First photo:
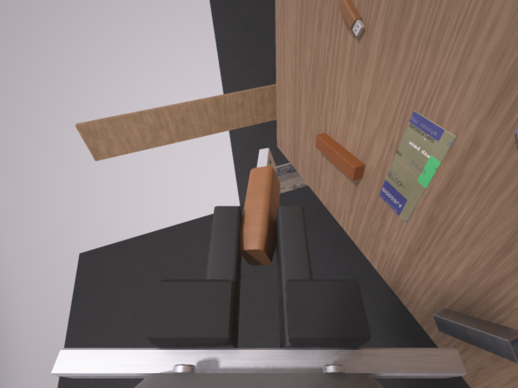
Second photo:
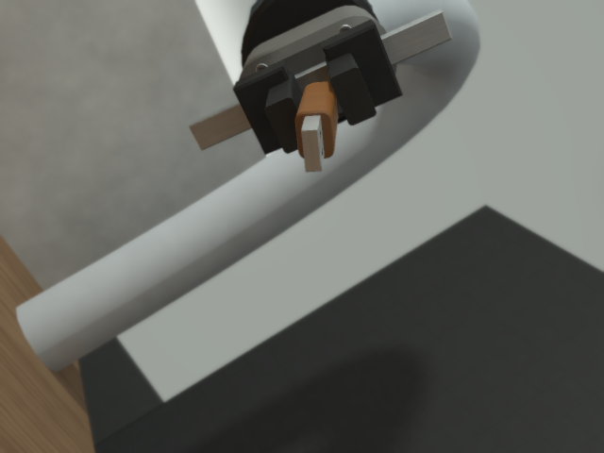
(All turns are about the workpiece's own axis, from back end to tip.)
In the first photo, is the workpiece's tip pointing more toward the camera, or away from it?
Away

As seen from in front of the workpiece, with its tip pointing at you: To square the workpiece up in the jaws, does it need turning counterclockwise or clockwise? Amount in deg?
Counterclockwise, 18.3°

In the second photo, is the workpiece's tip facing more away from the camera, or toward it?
Toward

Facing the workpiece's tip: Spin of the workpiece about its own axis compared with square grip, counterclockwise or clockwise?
Clockwise
